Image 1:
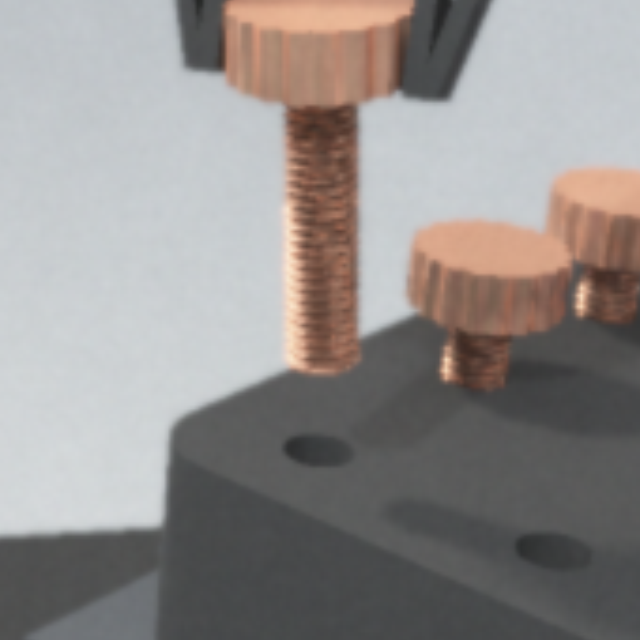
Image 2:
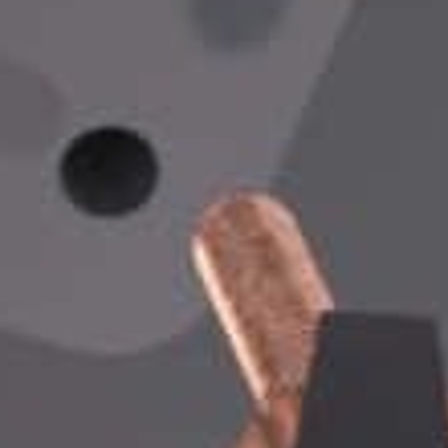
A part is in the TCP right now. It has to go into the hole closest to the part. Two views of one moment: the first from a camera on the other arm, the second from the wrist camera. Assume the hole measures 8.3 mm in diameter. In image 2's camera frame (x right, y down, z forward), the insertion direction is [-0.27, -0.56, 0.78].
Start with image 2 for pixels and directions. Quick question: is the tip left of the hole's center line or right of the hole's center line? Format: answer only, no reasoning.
right

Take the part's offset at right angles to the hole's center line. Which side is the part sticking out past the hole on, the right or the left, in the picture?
right

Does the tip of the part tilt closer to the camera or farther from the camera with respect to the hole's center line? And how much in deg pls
closer, 6°
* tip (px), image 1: [322, 360]
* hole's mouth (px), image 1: [319, 450]
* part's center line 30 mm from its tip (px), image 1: [321, 89]
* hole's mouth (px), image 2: [109, 172]
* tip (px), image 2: [242, 234]
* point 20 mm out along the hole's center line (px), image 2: [145, 287]
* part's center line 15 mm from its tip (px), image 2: [291, 344]
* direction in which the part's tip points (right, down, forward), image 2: [-0.32, -0.63, 0.71]
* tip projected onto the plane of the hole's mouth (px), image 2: [209, 154]
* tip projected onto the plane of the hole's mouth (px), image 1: [309, 483]

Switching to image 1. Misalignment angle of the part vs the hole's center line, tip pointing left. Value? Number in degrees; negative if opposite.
-6

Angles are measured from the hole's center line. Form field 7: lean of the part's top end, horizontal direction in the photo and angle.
Left, 6°
